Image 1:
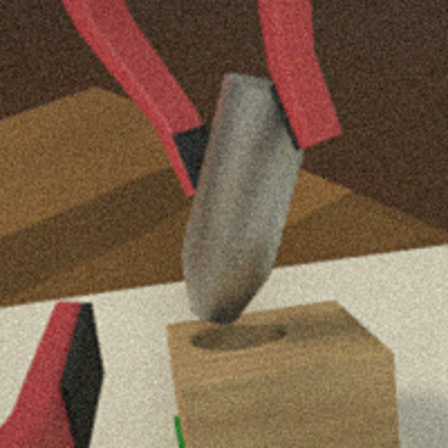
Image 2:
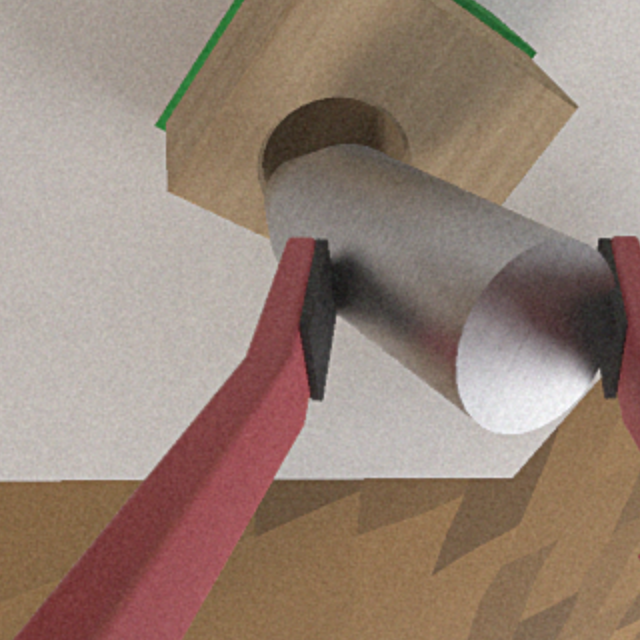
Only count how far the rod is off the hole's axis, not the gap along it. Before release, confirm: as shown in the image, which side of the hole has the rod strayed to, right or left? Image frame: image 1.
Left
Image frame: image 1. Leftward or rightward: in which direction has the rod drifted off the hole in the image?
Leftward
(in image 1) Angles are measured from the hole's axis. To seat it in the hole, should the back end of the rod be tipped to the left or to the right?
left
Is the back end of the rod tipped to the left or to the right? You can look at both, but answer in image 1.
right
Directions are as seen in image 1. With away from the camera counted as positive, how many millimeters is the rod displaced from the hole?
5 mm
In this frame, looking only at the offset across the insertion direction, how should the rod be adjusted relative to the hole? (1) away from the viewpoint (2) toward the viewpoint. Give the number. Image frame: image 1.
2
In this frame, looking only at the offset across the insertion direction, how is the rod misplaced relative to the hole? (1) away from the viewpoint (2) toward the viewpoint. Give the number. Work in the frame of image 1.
1
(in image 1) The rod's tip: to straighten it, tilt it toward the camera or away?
Toward, by 9°.
